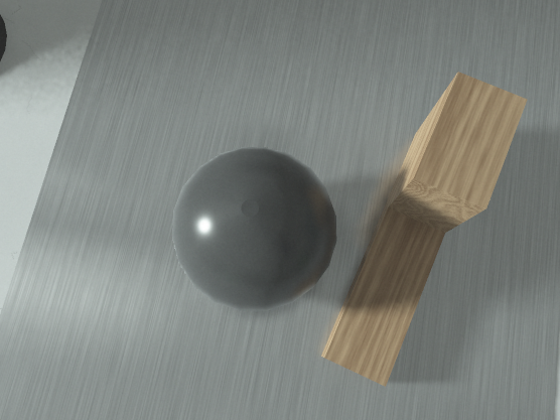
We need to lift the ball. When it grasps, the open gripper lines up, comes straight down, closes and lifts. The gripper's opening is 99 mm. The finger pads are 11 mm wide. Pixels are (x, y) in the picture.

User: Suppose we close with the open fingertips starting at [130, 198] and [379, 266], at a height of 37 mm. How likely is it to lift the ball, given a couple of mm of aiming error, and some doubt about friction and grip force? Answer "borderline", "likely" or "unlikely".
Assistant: likely
